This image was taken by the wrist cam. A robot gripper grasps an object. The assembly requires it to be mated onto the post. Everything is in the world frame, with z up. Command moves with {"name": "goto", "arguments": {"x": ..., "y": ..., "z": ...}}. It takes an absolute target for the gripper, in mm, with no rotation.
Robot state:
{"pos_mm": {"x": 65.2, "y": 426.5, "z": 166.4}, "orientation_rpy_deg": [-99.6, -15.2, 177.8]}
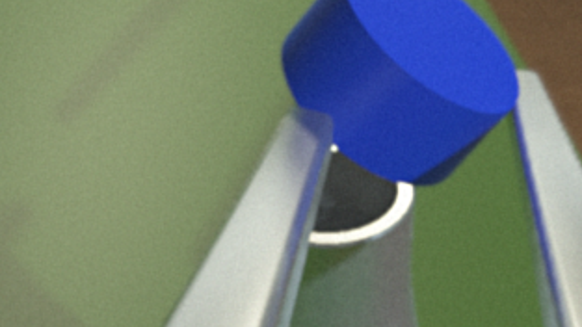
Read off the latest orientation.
[-99.6, -15.2, 177.8]
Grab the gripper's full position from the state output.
{"x": 65.2, "y": 426.5, "z": 166.4}
